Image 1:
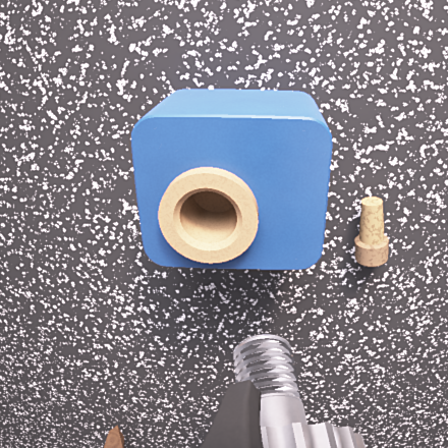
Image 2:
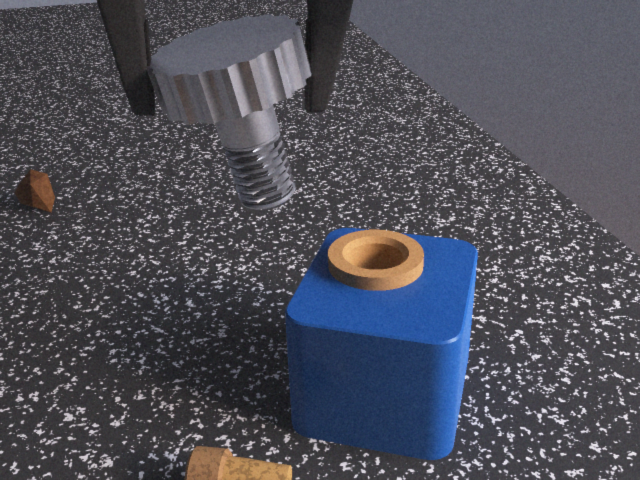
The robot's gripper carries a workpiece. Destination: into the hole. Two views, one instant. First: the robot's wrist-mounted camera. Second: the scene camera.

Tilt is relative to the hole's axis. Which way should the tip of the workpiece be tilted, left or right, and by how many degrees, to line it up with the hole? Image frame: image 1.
Right, 8.0 degrees
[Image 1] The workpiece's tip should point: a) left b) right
b
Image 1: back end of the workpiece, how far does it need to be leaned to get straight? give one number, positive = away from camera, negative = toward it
-8.5°
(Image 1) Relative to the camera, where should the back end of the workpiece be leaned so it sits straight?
Toward the camera
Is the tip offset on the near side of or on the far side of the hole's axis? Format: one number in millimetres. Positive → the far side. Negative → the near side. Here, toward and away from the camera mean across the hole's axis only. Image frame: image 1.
30.8
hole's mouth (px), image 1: [207, 220]
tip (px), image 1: [262, 350]
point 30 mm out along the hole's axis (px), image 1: [194, 268]
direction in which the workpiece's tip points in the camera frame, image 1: [-0.18, -0.57, 0.80]
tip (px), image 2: [268, 195]
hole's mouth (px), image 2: [375, 252]
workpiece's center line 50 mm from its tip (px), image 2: [226, 55]
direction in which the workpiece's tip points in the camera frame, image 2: [0.22, 0.81, 0.54]
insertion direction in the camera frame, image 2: [0.03, 0.87, 0.49]
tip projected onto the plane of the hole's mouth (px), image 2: [273, 268]
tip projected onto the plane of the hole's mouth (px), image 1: [262, 297]
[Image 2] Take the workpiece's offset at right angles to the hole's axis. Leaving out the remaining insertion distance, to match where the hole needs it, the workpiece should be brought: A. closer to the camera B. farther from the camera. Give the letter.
B
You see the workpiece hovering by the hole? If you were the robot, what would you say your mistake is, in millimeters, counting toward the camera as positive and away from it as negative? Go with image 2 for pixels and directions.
+9.6 mm
